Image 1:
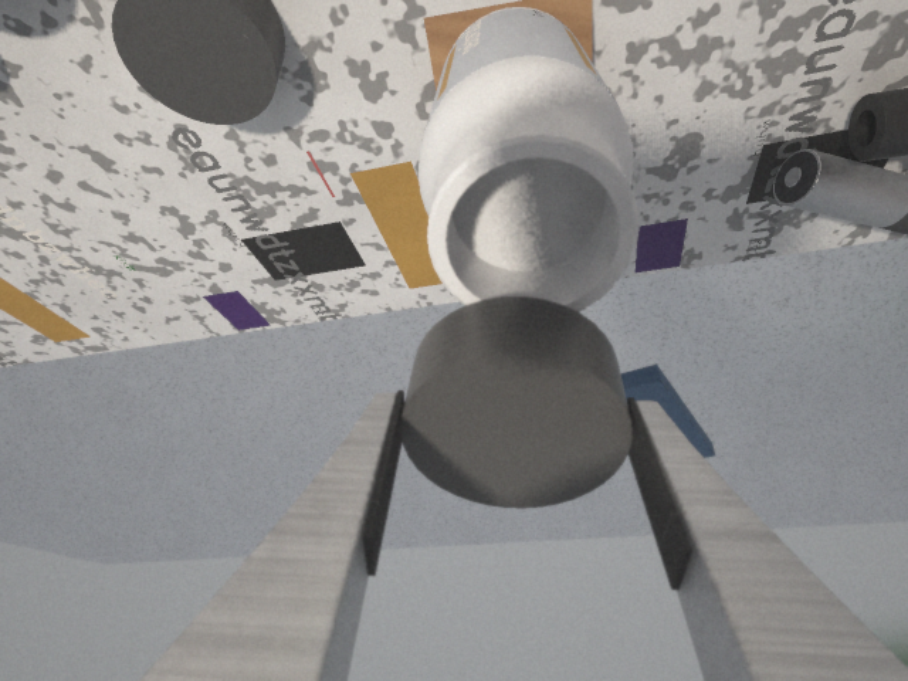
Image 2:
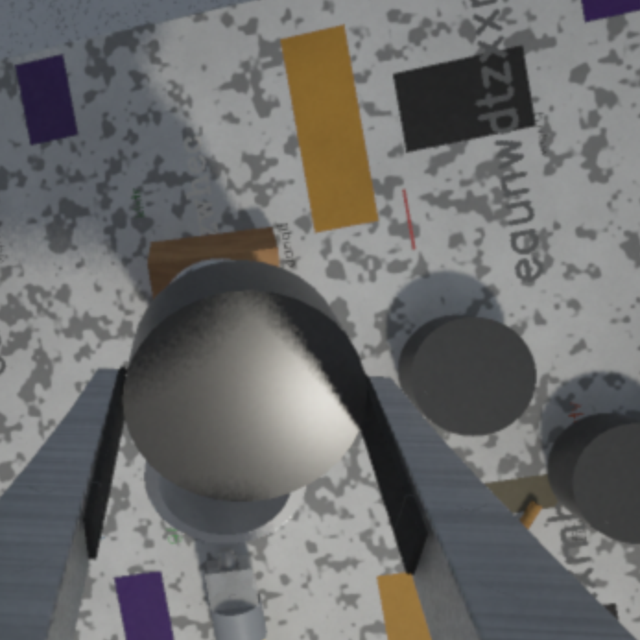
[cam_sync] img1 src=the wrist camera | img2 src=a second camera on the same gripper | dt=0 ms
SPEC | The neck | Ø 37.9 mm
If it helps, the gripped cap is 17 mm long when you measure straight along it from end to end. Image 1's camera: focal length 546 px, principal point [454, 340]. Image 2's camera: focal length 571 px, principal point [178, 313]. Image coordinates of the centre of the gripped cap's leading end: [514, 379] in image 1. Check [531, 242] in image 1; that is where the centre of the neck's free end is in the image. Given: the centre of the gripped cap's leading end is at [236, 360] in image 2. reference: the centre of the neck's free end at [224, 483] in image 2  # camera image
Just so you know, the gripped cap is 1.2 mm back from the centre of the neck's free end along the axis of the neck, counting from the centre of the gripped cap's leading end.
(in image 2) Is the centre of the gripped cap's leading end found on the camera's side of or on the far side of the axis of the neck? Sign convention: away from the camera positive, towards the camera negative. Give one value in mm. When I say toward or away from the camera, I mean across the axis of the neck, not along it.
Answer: -32.3
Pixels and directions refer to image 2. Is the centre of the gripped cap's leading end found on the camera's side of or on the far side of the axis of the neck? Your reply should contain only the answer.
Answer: Camera's side
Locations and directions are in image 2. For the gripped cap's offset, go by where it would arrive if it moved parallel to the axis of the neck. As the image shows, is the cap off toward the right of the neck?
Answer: Yes
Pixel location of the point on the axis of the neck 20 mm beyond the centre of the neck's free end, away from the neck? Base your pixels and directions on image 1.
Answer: [539, 306]
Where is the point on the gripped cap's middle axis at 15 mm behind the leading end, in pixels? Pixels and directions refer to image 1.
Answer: [513, 431]
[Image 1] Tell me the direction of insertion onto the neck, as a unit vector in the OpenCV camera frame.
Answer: [0.05, -0.63, 0.78]
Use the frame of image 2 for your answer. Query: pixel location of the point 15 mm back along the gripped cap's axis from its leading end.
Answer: [243, 398]
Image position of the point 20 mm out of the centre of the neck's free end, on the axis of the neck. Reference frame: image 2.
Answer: [226, 548]
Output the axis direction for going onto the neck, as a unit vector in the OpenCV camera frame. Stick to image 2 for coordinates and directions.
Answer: [0.05, -0.38, 0.92]
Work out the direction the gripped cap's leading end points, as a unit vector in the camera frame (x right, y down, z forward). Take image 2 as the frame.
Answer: [0.02, -0.38, 0.92]
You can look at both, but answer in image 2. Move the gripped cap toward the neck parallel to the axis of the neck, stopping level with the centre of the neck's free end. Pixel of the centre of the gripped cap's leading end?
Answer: [236, 358]
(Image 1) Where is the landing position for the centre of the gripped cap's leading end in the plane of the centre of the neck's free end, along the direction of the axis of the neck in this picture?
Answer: [513, 375]
